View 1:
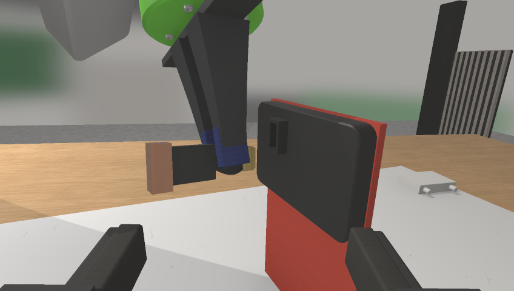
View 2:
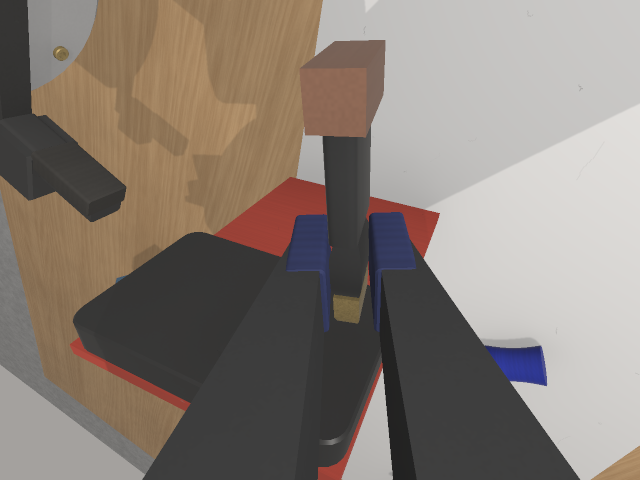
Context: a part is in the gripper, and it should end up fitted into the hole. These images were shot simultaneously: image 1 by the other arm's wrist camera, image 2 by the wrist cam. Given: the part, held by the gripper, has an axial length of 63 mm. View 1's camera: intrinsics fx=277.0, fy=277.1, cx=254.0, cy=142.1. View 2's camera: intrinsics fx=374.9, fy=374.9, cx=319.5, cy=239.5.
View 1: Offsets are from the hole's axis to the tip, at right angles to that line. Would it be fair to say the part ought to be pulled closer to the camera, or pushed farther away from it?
pulled
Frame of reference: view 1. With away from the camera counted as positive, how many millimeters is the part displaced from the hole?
24.1 mm
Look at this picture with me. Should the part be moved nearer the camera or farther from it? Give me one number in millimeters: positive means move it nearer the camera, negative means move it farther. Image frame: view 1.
+24.1 mm
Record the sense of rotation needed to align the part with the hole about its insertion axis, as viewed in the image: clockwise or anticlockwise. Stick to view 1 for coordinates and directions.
clockwise
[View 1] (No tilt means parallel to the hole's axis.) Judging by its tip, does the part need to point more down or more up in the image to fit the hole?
up
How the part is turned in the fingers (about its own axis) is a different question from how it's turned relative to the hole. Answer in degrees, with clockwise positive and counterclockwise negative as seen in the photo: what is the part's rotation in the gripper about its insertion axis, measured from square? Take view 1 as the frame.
+12°
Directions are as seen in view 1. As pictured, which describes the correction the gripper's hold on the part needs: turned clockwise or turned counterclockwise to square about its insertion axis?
It needs to be turned counterclockwise.
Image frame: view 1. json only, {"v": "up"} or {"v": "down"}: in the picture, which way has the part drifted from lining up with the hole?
{"v": "down"}
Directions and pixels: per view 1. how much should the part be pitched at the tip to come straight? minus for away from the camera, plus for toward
+6°
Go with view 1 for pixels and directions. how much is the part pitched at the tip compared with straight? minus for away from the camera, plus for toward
-6°
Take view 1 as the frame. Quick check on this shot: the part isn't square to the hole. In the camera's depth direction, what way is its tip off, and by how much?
Away from the camera, 6°
